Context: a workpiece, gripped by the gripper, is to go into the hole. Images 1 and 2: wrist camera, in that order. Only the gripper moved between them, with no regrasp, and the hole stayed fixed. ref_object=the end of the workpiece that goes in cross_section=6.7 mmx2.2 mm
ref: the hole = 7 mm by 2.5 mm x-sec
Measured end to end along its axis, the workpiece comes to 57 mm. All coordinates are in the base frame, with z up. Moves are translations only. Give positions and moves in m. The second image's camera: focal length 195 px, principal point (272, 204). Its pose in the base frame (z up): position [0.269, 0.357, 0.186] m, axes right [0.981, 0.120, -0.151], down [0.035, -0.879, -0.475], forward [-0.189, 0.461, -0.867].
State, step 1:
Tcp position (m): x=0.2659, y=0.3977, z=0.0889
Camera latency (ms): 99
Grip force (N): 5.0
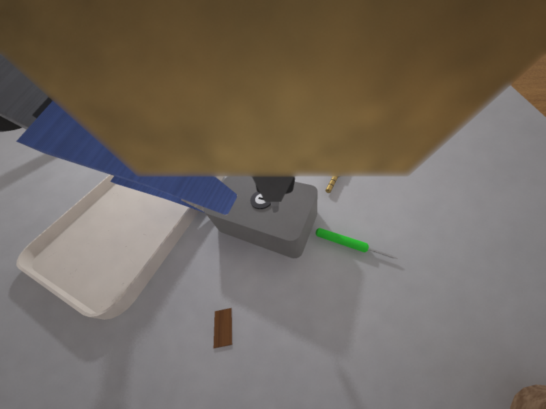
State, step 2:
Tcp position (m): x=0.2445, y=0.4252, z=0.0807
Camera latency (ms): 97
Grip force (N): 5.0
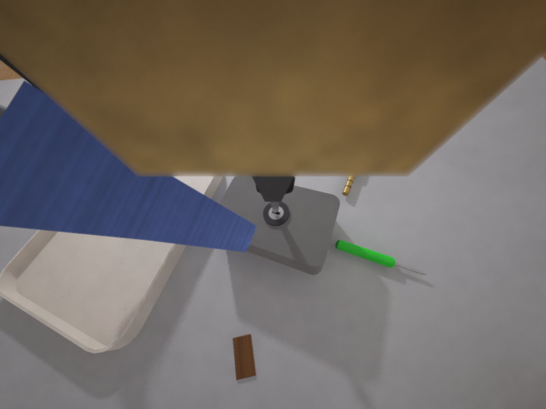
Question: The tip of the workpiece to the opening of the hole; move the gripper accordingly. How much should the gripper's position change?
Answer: x=0.0011, y=-0.0001, z=-0.0022

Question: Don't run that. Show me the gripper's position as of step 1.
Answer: x=0.2659, y=0.3977, z=0.0889
